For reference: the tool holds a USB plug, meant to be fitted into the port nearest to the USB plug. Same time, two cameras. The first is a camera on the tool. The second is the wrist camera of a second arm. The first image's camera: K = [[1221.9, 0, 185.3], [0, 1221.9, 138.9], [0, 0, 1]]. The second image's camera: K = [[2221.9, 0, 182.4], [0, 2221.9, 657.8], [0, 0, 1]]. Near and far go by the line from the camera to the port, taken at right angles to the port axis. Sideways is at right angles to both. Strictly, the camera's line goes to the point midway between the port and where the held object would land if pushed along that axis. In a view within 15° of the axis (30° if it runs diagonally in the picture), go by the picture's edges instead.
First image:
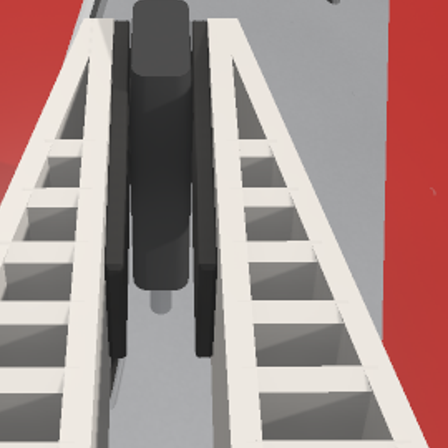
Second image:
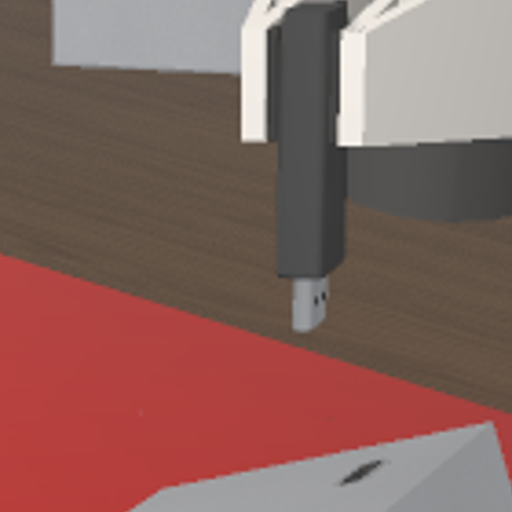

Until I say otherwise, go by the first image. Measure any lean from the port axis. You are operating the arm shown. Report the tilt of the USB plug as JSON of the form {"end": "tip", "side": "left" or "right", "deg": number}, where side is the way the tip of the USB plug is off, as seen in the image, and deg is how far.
{"end": "tip", "side": "right", "deg": 18}

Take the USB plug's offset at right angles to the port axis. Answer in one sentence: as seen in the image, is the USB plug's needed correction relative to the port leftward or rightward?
Its needed correction is leftward.

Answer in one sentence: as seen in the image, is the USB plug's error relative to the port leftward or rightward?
Its error is rightward.

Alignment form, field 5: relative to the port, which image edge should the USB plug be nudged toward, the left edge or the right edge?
Left edge

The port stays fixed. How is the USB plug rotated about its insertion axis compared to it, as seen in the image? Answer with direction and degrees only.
counterclockwise 9 degrees

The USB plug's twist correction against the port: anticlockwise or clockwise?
The twist correction is clockwise.
